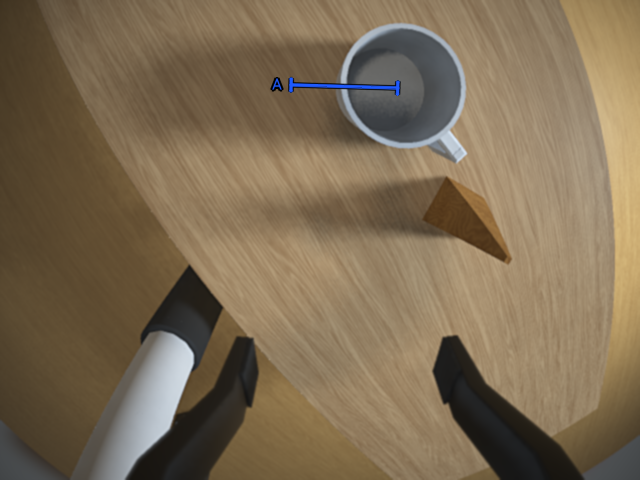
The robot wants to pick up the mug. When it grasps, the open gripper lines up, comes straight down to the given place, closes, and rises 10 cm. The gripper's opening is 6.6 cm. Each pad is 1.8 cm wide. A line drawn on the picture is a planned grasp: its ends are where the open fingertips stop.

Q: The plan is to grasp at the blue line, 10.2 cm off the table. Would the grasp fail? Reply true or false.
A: true
